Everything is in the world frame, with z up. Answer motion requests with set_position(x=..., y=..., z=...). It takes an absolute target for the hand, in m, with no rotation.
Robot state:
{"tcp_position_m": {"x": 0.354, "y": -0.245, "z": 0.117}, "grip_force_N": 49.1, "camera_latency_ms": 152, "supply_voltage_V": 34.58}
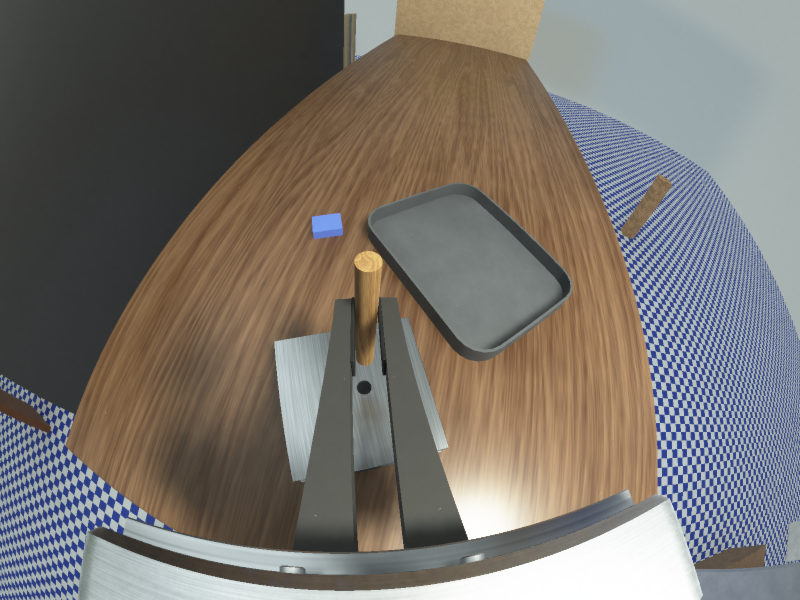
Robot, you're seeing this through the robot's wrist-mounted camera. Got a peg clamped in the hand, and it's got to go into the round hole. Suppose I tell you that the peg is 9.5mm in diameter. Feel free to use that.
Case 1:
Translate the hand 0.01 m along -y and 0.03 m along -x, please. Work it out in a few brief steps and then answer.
Now at {"x": 0.354, "y": -0.245, "z": 0.117}
Move by {"x": -0.030, "y": -0.010, "z": 0.000}
x: 0.354 - 0.030 = 0.324
y: -0.245 - 0.010 = -0.255
z: 0.117 + 0.000 = 0.117
=> set_position(x=0.324, y=-0.255, z=0.117)
